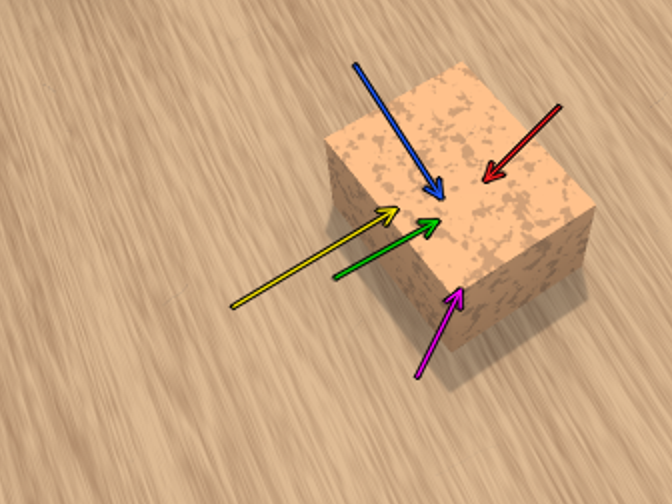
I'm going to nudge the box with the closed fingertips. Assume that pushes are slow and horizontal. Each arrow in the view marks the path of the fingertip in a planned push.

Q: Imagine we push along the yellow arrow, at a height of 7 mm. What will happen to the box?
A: It slides, and turns clockwise by about 20° (seen from above).
